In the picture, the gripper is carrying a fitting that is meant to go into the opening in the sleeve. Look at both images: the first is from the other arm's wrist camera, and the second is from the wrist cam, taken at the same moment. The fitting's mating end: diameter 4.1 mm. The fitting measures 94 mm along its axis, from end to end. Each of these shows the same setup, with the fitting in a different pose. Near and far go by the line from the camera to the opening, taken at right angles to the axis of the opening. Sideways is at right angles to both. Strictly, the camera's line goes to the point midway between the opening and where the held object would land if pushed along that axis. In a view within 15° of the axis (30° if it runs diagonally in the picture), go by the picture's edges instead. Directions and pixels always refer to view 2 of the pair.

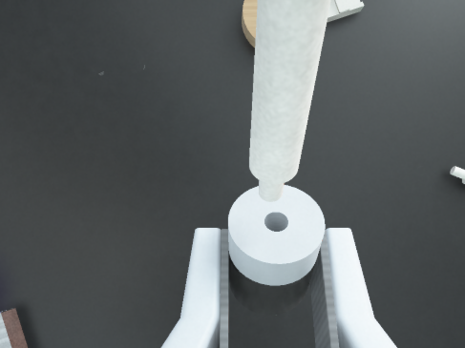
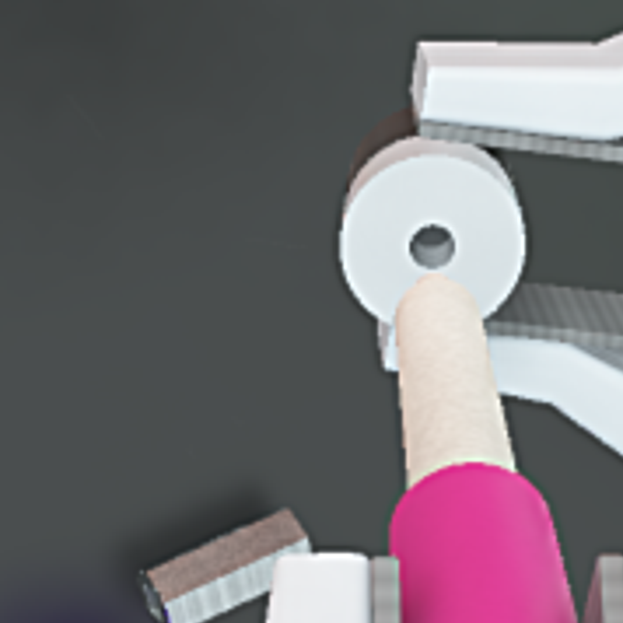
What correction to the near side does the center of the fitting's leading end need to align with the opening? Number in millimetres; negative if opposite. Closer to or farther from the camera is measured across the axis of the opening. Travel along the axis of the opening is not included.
1.7

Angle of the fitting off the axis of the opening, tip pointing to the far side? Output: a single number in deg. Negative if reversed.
0
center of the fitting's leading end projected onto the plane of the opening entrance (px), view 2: (432, 264)
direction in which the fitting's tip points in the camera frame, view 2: [0.00, -0.44, 0.90]

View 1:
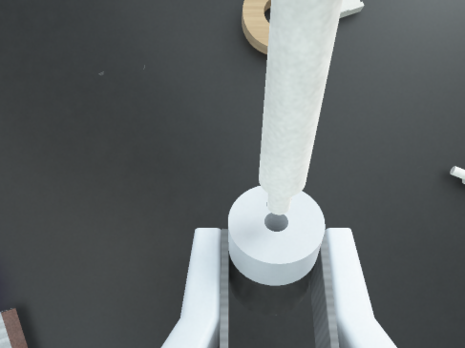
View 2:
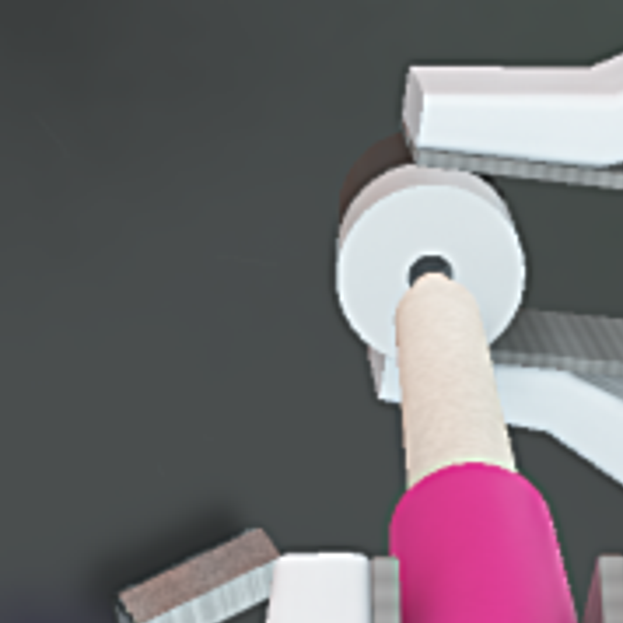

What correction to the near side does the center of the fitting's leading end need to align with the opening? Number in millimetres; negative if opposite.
0.0

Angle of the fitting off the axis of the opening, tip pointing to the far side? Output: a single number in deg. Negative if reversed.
0
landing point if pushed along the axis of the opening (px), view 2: (430, 277)
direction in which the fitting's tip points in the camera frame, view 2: [0.00, -0.44, 0.90]

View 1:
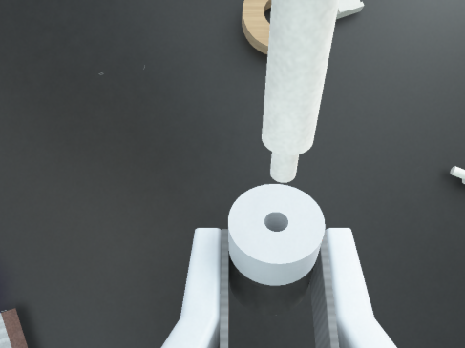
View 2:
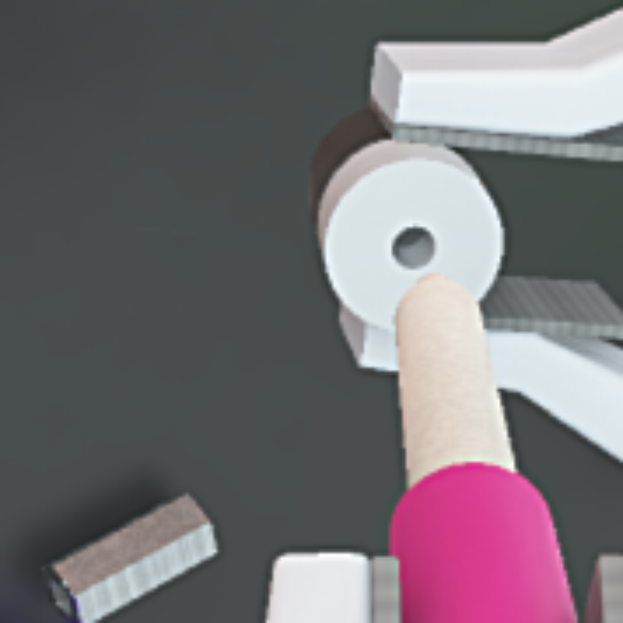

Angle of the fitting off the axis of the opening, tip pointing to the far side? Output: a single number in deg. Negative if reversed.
3
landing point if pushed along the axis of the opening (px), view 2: (413, 248)
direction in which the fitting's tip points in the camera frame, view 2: [0.00, -0.44, 0.90]

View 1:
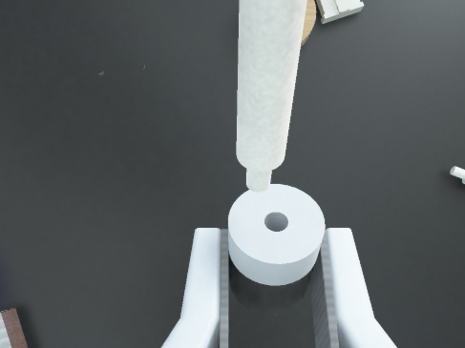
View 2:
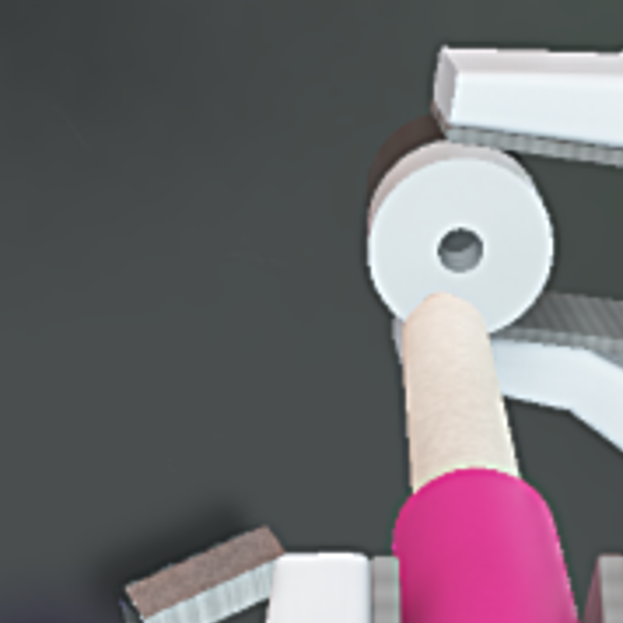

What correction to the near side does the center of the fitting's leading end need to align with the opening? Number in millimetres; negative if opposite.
2.8

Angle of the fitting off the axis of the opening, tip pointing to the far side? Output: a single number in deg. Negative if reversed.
1
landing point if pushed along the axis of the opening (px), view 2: (436, 284)
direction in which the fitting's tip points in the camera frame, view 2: [0.01, -0.42, 0.91]

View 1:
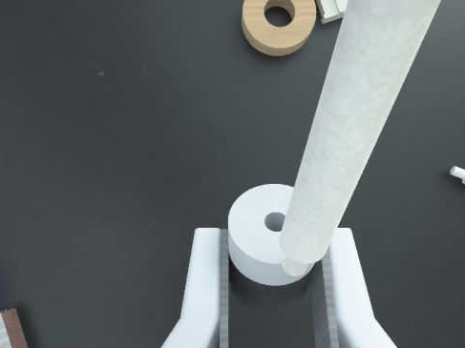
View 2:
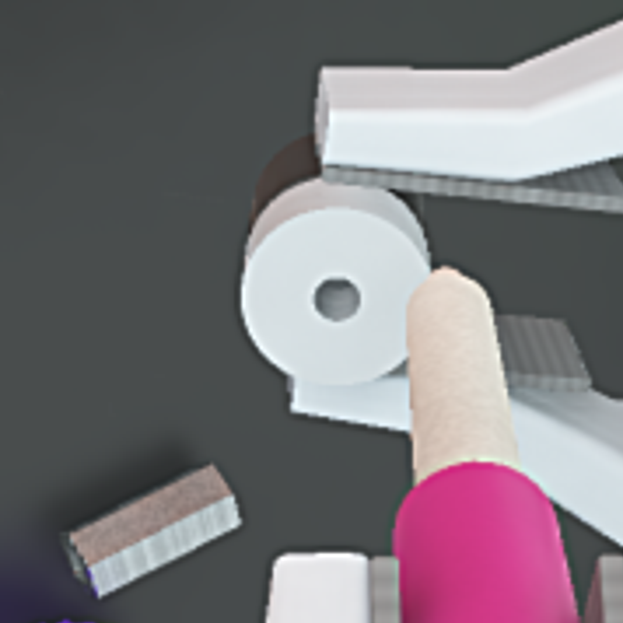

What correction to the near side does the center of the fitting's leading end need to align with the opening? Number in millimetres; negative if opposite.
-0.5

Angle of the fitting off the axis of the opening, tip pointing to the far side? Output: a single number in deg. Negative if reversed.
5
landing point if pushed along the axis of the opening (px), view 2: (444, 286)
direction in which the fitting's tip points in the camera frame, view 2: [0.02, -0.45, 0.89]
